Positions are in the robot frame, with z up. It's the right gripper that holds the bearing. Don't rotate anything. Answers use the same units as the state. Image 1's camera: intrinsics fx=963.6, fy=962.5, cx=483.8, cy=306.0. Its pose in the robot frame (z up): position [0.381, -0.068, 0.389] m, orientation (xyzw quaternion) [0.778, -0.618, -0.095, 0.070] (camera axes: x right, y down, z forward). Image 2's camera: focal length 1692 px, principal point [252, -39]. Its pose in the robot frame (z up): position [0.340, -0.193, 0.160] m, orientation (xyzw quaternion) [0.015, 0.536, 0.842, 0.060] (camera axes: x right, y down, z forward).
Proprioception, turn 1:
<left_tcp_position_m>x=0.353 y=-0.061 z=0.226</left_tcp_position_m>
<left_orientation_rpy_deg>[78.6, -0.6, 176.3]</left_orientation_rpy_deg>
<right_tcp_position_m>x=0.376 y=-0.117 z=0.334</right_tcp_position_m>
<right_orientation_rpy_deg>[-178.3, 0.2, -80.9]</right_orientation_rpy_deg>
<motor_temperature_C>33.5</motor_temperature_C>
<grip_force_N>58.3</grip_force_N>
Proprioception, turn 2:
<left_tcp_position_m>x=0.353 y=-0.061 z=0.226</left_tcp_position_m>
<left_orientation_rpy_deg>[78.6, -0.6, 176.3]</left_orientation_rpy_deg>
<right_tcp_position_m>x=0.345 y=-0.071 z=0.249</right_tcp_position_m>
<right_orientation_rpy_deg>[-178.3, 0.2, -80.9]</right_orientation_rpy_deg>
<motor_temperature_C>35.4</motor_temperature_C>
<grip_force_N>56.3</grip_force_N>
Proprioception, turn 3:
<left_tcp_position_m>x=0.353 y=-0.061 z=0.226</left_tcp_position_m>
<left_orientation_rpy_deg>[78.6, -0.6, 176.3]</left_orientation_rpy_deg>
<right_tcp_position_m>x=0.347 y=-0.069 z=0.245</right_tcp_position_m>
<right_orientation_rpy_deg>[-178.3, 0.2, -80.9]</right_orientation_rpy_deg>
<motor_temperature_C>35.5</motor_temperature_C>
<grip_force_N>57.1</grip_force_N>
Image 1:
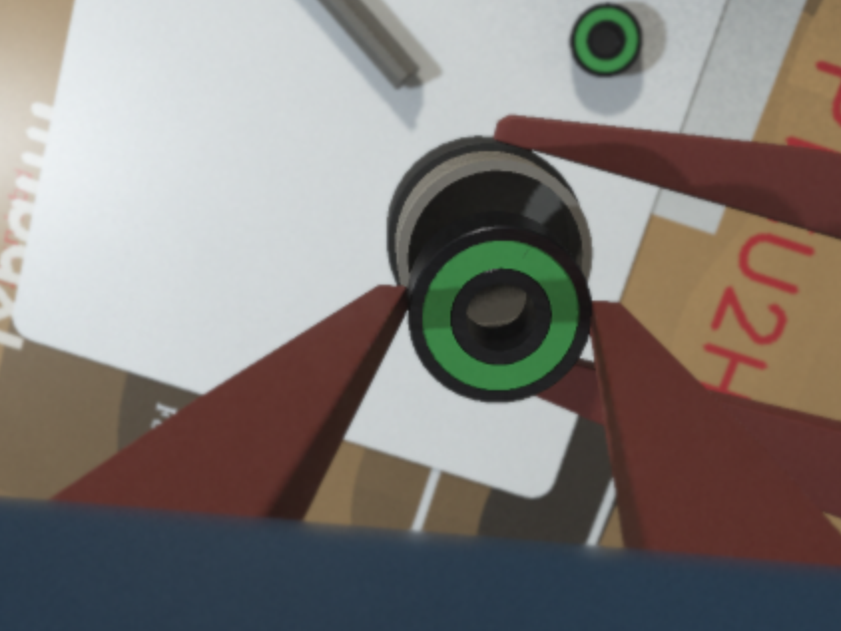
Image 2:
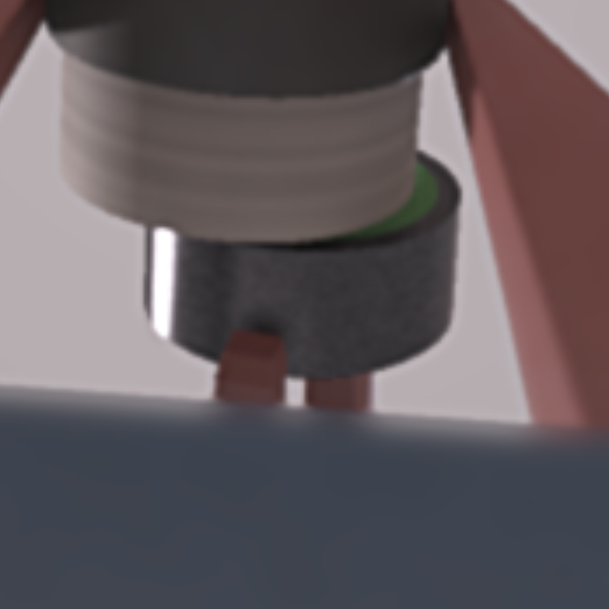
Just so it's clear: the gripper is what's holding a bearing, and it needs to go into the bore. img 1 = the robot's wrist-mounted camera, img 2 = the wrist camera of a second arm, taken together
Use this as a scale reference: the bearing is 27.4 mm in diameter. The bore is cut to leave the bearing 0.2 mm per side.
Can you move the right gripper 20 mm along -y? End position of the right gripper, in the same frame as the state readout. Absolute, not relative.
x=0.347 y=-0.089 z=0.245

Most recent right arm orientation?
[-178.3, 0.2, -80.9]

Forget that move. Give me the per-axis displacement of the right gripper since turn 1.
x=-0.029 y=0.048 z=-0.089
